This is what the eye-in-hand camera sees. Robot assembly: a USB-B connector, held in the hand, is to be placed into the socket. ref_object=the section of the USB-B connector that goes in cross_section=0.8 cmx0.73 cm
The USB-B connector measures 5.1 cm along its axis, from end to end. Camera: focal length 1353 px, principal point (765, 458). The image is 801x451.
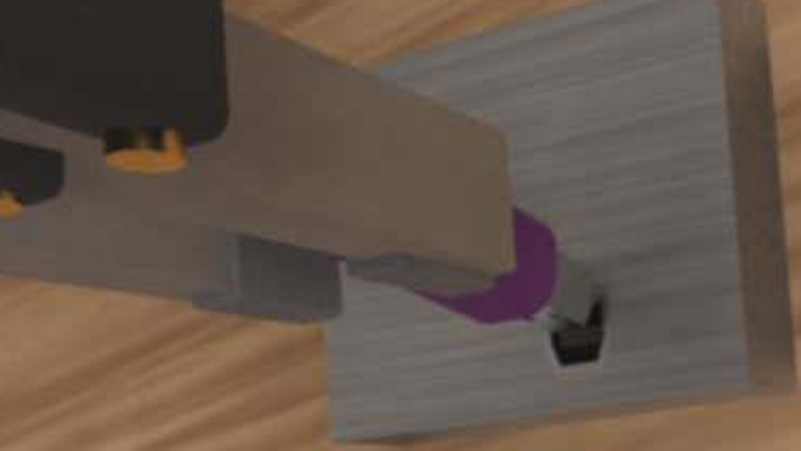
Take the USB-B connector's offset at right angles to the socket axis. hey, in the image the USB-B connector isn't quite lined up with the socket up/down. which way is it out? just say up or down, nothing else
up
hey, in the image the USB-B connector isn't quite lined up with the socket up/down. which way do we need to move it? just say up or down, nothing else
down
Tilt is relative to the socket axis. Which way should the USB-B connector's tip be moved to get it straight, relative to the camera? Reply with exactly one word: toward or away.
away
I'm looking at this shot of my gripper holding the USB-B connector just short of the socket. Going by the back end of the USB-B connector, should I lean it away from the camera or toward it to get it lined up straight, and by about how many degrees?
Toward the camera, 3°
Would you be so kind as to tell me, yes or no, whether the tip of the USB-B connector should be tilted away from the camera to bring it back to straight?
Yes
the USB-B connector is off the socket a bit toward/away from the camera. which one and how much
away, 1.2 mm
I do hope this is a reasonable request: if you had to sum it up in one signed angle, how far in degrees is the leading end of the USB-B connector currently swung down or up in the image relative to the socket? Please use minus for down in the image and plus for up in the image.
-9°
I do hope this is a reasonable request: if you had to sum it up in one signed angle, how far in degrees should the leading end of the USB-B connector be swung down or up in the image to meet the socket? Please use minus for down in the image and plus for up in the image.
+9°
